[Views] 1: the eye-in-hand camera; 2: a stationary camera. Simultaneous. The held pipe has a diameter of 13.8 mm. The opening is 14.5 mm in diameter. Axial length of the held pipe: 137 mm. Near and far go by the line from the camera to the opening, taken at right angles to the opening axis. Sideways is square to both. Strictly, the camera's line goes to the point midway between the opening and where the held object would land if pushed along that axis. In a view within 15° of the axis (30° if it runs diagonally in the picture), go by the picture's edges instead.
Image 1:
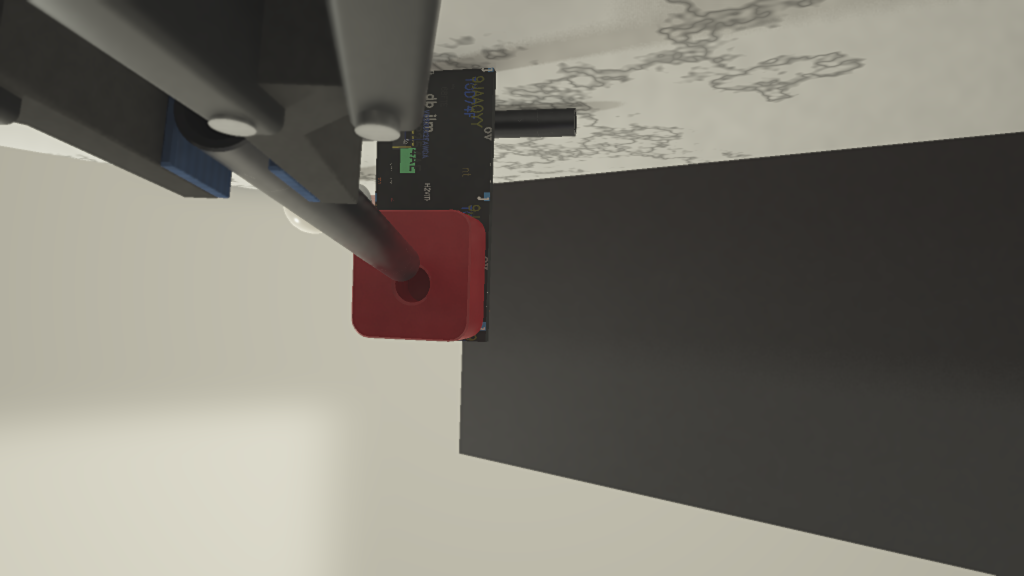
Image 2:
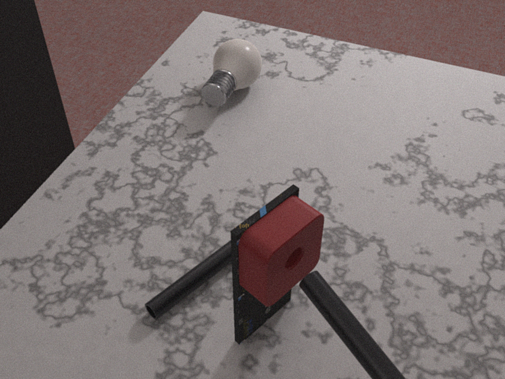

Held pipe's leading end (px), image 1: (401, 262)
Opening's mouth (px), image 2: (294, 258)
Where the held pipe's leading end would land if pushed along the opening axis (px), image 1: (412, 264)
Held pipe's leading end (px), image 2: (308, 278)
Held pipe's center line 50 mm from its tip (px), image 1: (368, 234)
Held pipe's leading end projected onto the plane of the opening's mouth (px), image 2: (293, 267)
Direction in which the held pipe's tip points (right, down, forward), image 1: [0.01, 0.12, 0.99]
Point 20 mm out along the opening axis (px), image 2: (321, 278)
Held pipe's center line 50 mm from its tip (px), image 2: (364, 348)
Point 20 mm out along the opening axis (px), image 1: (390, 282)
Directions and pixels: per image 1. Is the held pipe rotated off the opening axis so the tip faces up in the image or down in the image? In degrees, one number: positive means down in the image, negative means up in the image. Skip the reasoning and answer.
7
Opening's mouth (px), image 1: (411, 284)
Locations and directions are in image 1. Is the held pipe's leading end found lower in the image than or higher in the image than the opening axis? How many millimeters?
Higher, 8 mm
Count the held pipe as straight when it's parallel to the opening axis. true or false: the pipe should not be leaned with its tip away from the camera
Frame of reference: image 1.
true
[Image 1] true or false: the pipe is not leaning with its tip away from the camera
false
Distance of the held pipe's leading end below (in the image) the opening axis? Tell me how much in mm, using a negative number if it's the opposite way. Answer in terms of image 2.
4
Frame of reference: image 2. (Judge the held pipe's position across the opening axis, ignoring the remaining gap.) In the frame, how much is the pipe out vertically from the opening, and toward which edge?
4 mm, toward the bottom edge
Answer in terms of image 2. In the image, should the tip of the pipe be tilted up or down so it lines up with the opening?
down
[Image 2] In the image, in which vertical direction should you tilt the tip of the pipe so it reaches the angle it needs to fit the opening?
Down
